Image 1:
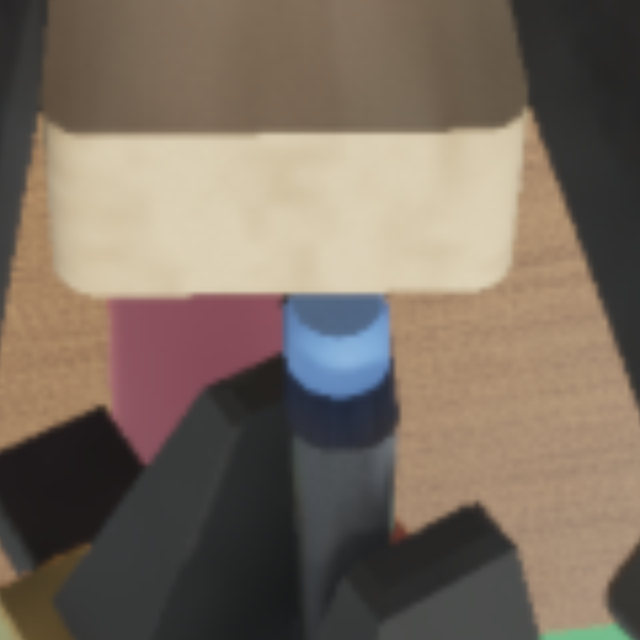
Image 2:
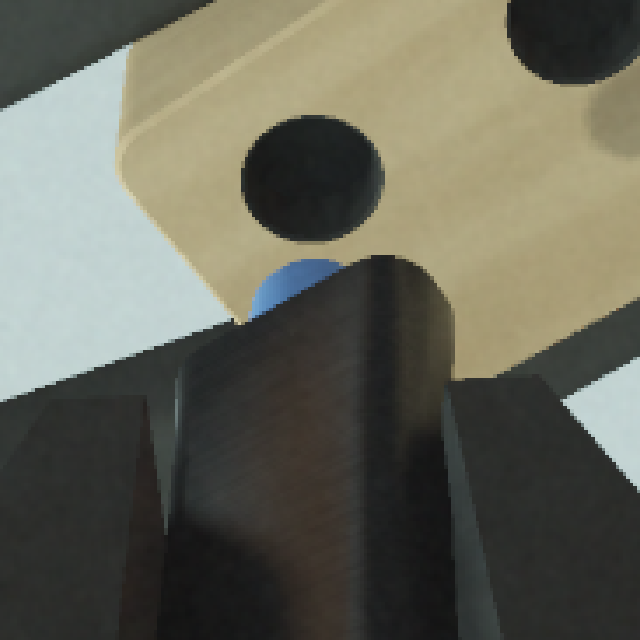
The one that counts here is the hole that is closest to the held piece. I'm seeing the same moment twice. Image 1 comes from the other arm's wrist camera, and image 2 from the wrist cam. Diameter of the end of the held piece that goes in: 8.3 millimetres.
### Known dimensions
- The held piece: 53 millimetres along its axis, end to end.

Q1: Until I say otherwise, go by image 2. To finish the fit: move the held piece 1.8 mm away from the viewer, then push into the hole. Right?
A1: Not yet. That move goes the wrong way. Swing the held piece's rear end 4° to the right, pivoting on its tip. Move the held piece 1.8 mm toward the viewer. Then push it straight in.
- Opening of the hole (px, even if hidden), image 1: (359, 173)
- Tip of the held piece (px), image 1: (337, 302)
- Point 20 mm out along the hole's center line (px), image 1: (351, 347)
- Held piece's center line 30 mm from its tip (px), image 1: (341, 549)
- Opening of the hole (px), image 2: (312, 181)
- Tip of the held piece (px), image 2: (315, 304)
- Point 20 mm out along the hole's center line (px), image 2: (325, 342)
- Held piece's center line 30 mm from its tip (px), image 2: (302, 629)
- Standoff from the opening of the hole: 12.9 mm
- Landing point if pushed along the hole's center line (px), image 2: (308, 204)
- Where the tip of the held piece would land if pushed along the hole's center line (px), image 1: (341, 186)
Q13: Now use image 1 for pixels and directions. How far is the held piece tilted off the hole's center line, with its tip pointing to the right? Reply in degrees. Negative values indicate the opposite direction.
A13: -2
